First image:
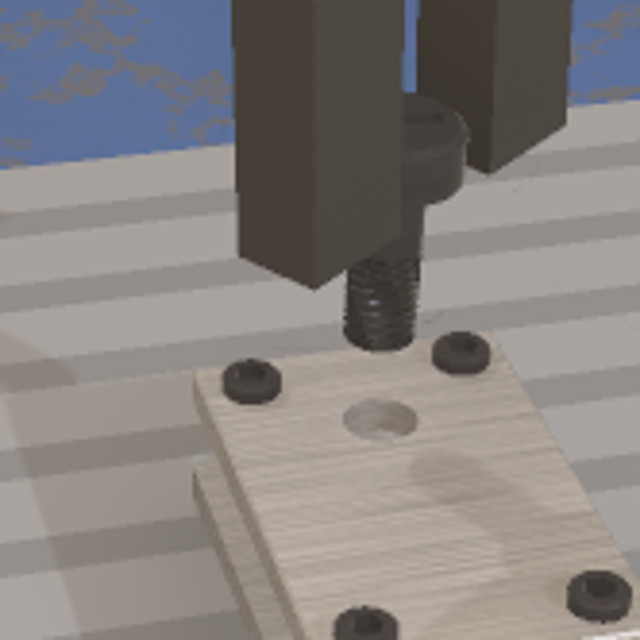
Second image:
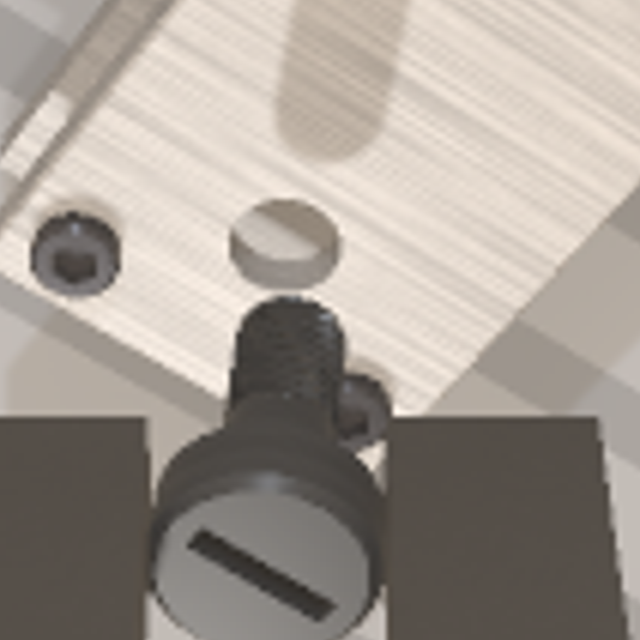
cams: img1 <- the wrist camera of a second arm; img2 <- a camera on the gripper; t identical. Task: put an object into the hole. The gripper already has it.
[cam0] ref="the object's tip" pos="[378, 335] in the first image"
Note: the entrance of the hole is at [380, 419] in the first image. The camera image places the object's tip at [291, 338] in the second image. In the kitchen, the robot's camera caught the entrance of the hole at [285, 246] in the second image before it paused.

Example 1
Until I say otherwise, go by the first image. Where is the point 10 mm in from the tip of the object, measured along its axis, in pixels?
[384, 254]
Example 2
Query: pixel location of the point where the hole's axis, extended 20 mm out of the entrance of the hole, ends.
[386, 264]
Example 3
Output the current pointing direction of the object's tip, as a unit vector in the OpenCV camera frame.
[-0.06, 0.80, 0.60]
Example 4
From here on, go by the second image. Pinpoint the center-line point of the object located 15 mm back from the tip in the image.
[275, 470]
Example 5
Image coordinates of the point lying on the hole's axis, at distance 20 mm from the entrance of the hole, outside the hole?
[275, 412]
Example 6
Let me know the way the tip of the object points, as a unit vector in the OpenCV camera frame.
[0.07, -0.58, 0.81]
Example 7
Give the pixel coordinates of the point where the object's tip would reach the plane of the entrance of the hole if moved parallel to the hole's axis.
[296, 247]
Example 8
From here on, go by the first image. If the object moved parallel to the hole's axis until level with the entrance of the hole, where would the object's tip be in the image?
[375, 422]
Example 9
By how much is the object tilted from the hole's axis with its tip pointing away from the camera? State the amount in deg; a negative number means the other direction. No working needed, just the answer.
-1
